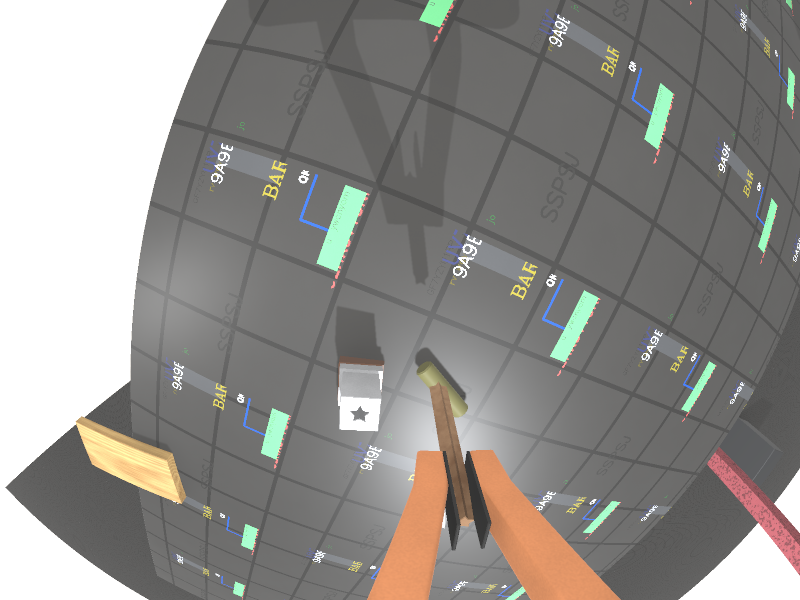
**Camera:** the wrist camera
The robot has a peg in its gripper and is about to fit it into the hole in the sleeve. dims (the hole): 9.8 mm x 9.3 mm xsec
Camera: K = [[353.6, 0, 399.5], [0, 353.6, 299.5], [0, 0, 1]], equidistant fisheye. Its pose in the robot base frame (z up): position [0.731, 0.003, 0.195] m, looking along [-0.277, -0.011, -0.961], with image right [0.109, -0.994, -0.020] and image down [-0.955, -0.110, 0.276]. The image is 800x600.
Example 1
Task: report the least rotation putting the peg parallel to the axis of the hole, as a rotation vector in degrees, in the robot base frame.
[2, 9, 1]
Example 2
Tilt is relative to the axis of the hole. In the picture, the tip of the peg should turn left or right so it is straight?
left
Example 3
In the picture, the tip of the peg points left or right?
right
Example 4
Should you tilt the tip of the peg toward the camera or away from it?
away
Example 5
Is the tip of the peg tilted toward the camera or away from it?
toward
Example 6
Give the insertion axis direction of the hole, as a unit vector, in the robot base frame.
[0.00, 0.12, -0.99]
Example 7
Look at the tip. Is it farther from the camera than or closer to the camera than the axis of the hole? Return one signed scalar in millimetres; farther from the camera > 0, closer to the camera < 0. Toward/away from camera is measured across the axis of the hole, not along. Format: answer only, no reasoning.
-16.8
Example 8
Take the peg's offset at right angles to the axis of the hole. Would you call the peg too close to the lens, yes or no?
Yes
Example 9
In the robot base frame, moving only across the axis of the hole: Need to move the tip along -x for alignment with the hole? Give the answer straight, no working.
Yes
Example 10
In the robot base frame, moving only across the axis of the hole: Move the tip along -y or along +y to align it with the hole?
+y
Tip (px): (437, 388)
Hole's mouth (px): (359, 414)
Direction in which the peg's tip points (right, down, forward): [-0.04, -0.43, 0.90]
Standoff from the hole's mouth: 12.4 mm
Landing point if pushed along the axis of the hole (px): (433, 375)
